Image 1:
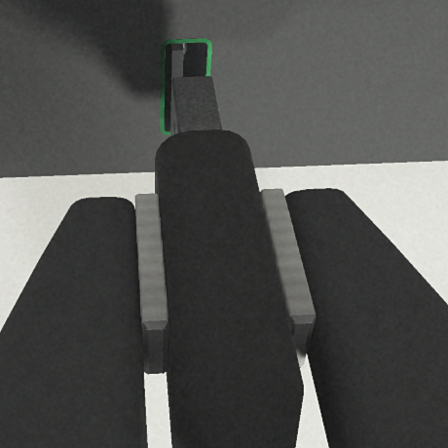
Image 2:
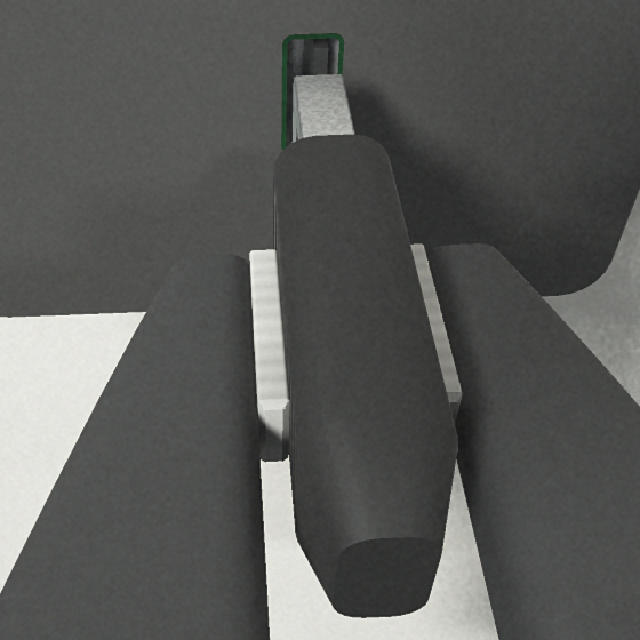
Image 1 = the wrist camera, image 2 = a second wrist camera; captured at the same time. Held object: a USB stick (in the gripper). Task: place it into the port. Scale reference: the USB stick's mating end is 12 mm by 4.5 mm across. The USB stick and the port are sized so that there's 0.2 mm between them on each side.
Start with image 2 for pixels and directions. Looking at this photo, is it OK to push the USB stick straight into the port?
Yes. It's lined up and straight, so push it straight in.
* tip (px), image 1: x=190, y=120
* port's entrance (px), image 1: x=184, y=89
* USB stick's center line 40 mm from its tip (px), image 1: x=233, y=423
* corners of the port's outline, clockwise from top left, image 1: x=165, y=43, x=208, y=41, x=202, y=130, x=164, y=131
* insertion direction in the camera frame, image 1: [-0.04, -0.74, 0.68]
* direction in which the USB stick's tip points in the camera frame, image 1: [-0.04, -0.74, 0.68]
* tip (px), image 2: x=315, y=130
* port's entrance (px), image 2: x=311, y=96
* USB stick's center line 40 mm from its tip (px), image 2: x=370, y=487
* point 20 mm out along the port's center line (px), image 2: x=331, y=225
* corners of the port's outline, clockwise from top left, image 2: x=287, y=39, x=339, y=37, x=332, y=148, x=285, y=149
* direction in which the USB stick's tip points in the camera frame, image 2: [-0.04, -0.74, 0.68]
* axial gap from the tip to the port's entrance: 6.2 mm
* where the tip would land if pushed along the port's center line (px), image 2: x=310, y=95
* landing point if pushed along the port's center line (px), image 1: x=185, y=90
